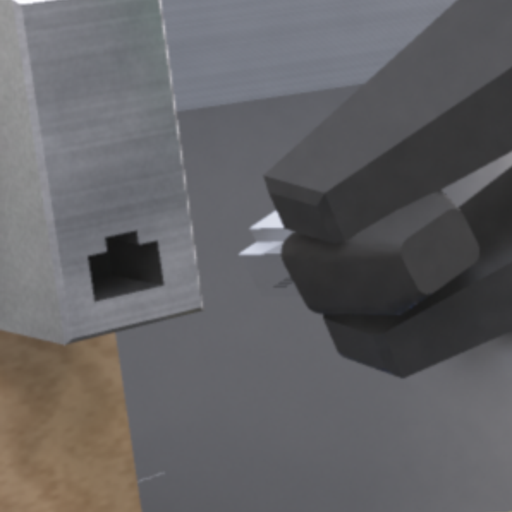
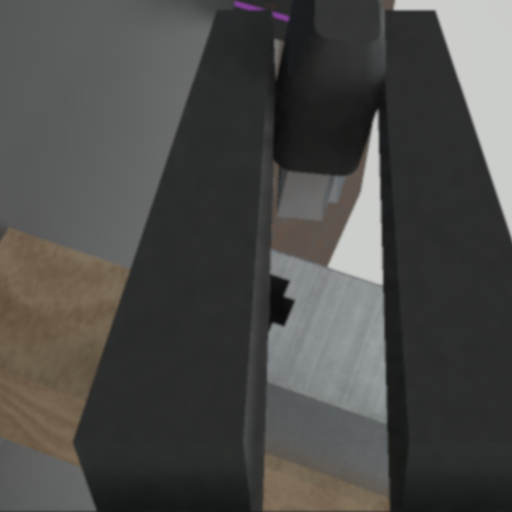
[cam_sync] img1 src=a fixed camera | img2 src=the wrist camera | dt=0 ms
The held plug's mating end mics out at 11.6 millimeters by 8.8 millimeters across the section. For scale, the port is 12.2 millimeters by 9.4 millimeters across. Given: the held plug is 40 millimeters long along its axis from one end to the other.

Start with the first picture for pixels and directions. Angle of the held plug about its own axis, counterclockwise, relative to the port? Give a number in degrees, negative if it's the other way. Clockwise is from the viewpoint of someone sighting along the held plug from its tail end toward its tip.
19
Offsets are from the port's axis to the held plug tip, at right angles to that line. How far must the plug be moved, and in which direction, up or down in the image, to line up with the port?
6.5 mm down
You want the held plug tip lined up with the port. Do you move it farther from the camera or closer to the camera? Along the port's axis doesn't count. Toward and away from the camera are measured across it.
farther
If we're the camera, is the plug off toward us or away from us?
toward us
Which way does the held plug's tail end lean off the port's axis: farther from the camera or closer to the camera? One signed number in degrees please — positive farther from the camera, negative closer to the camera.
-5
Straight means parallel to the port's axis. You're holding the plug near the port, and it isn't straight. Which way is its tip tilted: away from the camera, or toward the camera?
away
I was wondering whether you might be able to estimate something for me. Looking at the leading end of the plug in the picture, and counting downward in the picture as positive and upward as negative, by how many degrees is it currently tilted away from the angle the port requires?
+5°
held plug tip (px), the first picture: (279, 253)
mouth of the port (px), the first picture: (126, 270)
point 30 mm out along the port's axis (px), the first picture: (237, 292)
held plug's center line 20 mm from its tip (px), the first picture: (357, 252)
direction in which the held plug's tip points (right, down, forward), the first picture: [-0.68, -0.04, 0.74]
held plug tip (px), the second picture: (299, 186)
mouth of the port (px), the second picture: (259, 303)
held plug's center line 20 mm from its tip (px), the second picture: (321, 104)
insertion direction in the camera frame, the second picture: [-0.04, 0.64, 0.77]
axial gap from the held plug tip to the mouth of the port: 41.4 mm
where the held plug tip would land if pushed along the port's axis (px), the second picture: (294, 317)
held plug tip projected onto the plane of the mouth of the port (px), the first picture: (122, 226)
